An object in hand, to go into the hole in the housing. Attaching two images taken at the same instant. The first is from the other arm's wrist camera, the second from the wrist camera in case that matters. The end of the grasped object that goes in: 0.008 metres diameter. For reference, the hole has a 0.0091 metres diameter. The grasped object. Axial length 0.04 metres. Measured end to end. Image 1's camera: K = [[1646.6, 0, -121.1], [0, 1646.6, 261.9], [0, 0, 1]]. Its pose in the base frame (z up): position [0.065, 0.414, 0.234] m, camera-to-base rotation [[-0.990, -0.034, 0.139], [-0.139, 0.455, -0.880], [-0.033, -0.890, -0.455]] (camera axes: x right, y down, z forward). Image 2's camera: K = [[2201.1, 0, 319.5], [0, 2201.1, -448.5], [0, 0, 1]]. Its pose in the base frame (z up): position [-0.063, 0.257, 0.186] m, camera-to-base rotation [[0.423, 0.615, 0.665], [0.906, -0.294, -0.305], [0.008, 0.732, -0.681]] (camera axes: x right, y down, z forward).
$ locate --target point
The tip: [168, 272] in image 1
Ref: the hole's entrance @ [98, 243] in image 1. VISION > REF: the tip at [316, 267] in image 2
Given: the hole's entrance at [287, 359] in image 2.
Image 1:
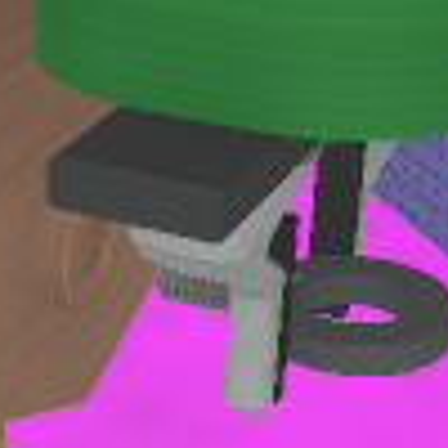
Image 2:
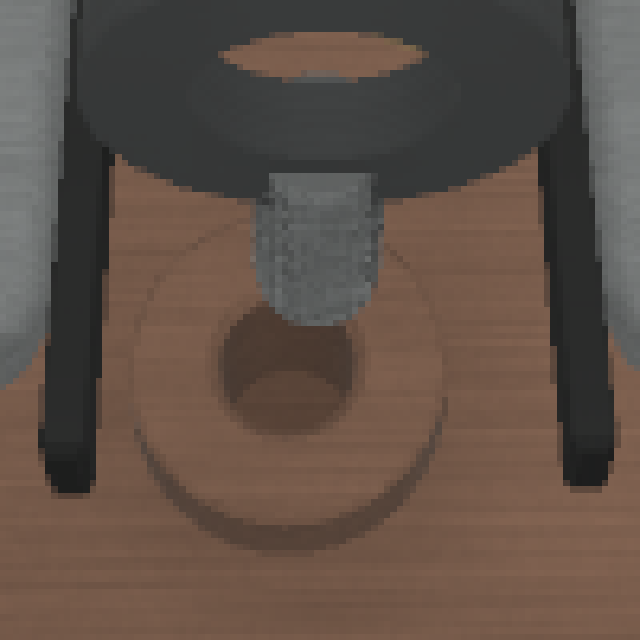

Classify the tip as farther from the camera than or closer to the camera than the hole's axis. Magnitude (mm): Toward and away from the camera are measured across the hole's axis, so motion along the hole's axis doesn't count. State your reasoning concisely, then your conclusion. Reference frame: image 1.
Image 1: tip at [168, 272], hole at [98, 243]
Image 2: tip at [316, 267], hole at [287, 359]
Let g be the gap along the axis, d the offset away from image 1's camera, and s the offset downward in image 1
s ≈ 1.6 mm
In image 1 it looks 10.6 mm out along the axis: 0.92 g + 0.38 d = 10.6
In image 2 it looks 2.1 mm across the axis (right is positive): -0.85 d + 0.52 s = 2.1
Solving: g = 12.1 mm, d = -1.5 mm
Final answer: Closer, 1.5 mm

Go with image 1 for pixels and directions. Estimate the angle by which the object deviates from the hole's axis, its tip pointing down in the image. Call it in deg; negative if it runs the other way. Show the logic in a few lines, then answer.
Tip at [168, 272]
30 mm back along its center line: [375, 318]
If it were straight, that would be at [376, 322]
The difference has a component of 3.4 px up in the image
At about 7.49 px/mm, that's 3.4 / 7.49 = 0.5 mm
Its rear end leans asin(0.5 / 30) = 1° that way, so its tip points down in the image
Final answer: 1

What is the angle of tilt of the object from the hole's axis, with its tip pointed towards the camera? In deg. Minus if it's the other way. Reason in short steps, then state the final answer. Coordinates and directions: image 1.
If it were straight, the object would be seen about 70° from end-on
It's seen about 68° from end-on
Its rear end leans 70 - 68 = 2° closer to the camera, so its tip points farther from the camera
Final answer: -2
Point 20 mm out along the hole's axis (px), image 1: [226, 274]
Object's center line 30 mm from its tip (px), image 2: [324, 29]
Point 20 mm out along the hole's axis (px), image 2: [281, 221]
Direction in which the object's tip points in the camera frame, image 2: [-0.01, 0.66, 0.75]
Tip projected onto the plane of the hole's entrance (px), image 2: [318, 348]
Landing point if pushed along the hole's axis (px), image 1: [91, 253]

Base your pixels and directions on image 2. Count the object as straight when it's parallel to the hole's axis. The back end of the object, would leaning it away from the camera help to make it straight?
Yes

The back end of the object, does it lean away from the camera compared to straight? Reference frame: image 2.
No
